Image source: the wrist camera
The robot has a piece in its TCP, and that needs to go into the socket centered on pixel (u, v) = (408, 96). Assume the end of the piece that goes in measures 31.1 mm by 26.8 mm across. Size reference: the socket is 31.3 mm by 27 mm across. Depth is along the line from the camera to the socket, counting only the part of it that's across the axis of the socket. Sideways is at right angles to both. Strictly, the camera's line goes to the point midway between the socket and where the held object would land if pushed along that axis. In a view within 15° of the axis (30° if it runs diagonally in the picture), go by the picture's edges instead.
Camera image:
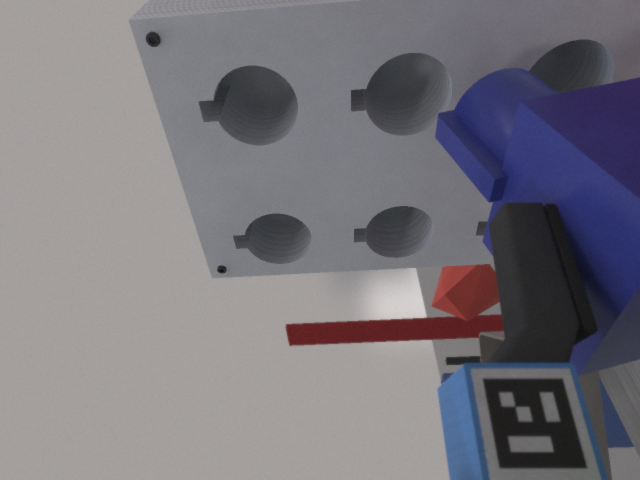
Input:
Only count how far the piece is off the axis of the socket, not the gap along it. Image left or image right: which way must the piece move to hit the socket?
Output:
Image left
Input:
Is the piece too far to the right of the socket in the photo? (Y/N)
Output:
Y
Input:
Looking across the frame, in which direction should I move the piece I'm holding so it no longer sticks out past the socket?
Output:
To the left.
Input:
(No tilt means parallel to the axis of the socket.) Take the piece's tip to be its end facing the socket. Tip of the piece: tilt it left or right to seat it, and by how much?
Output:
Right by 10°
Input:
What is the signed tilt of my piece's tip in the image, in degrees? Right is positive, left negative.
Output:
-10°
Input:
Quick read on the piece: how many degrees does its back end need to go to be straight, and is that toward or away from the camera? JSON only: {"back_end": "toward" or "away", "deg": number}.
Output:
{"back_end": "toward", "deg": 10}
